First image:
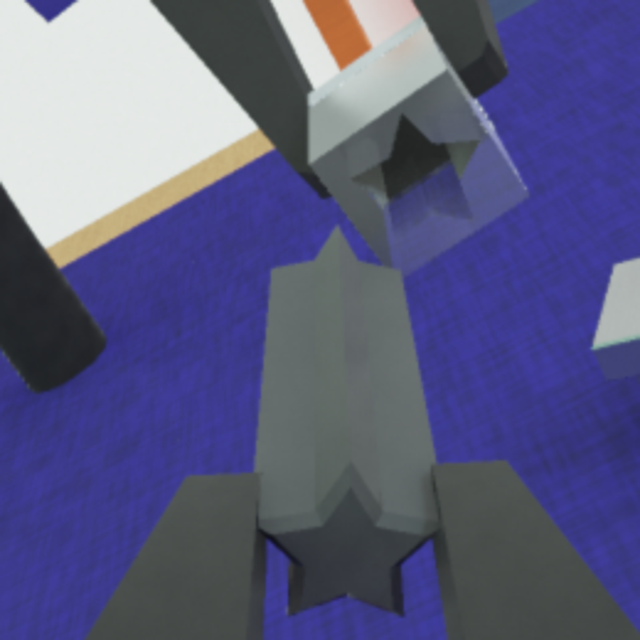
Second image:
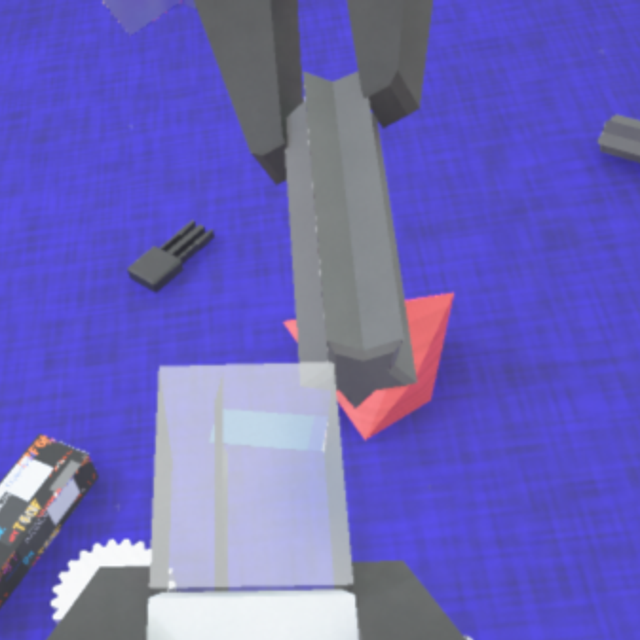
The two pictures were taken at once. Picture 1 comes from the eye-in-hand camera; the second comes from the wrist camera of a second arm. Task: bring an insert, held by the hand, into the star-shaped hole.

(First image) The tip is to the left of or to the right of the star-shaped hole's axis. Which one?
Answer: left

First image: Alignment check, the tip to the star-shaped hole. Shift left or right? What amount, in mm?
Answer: right, 14.5 mm

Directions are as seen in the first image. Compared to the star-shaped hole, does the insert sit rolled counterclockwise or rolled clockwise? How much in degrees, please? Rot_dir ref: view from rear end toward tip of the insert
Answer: clockwise, 18°

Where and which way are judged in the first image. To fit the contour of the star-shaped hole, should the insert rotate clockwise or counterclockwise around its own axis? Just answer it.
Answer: counterclockwise

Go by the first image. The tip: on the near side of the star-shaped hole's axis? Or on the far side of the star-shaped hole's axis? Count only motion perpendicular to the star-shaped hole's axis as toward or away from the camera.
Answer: far side

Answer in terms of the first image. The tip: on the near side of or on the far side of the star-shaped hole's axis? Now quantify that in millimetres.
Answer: far side, 10.6 mm

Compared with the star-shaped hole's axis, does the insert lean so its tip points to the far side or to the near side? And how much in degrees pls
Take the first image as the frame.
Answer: far side, 1°

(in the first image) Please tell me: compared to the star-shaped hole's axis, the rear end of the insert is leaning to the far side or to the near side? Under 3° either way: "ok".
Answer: ok

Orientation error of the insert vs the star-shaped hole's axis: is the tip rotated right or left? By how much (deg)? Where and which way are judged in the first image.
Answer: 0°
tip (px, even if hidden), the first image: [335, 286]
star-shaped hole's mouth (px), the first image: [420, 180]
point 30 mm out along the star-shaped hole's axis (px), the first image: [440, 252]
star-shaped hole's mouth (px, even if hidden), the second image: [247, 414]
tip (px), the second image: [361, 378]
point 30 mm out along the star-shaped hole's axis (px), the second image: [244, 268]
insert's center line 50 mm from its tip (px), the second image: [337, 163]
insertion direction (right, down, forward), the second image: [0.00, 0.84, -0.55]
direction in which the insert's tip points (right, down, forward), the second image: [0.00, 0.84, -0.54]
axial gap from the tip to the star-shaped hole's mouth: 9.0 mm
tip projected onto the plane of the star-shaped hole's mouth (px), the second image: [366, 424]
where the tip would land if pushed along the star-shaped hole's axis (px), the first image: [334, 263]
